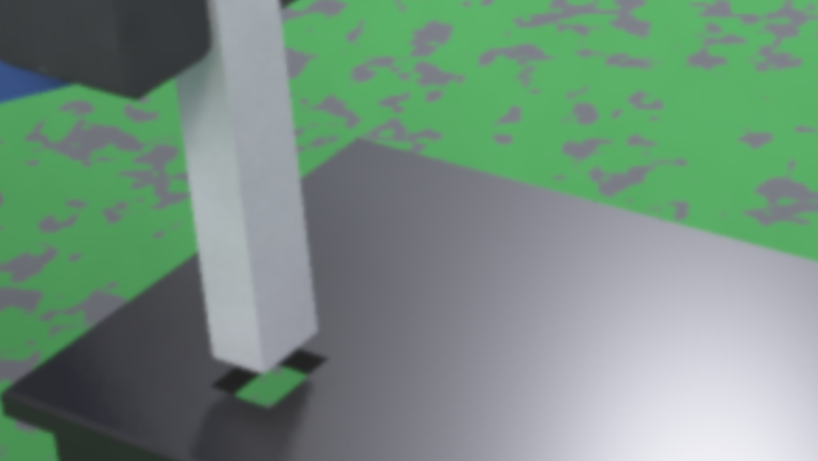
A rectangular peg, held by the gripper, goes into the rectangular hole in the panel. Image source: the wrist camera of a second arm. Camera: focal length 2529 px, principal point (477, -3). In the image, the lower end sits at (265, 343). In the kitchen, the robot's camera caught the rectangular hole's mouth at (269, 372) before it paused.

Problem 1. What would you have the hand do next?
It's lined up and straight, so guide it straight in.

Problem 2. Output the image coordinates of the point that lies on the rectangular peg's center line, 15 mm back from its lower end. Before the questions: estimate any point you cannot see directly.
(245, 187)

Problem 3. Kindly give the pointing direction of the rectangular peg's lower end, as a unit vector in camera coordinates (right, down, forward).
[0.07, 0.90, 0.42]

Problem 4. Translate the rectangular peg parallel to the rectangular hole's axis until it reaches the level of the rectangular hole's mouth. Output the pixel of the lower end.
(269, 372)

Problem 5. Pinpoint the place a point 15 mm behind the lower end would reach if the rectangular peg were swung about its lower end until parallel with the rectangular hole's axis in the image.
(245, 187)
